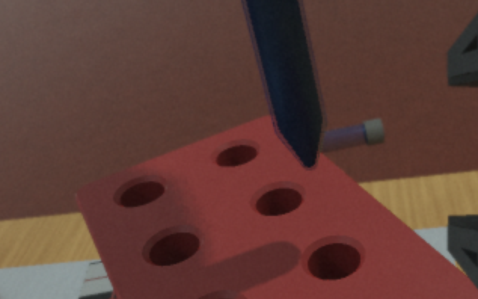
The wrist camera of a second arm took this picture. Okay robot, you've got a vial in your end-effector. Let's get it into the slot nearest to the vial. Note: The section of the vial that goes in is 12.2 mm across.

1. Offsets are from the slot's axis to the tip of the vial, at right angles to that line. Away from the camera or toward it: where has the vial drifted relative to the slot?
Away from it

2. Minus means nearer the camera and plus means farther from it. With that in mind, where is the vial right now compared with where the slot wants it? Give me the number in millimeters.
+8 mm

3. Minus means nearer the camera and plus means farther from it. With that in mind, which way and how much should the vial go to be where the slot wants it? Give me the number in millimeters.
-8 mm

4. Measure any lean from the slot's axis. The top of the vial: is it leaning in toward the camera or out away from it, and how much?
Out away from the camera, 3 degrees

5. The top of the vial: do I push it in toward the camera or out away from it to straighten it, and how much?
In toward the camera, 3 degrees

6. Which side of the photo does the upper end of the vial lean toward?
The left.

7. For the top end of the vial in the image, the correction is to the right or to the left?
right

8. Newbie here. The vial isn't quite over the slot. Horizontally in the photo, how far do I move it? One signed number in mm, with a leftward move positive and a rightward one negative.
-2 mm
